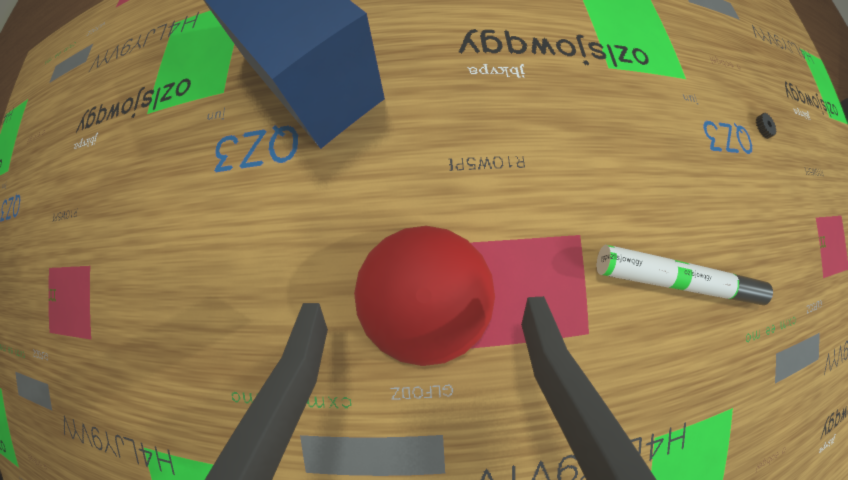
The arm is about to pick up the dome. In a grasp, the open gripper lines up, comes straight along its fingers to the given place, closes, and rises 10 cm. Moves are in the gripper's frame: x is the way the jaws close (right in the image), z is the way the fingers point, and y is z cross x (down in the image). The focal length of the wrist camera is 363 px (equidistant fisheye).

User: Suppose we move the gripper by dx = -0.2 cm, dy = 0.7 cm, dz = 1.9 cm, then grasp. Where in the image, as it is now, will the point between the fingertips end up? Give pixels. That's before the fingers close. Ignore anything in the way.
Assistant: (418, 295)

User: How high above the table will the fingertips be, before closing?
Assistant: 1.5 cm

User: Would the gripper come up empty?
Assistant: No.
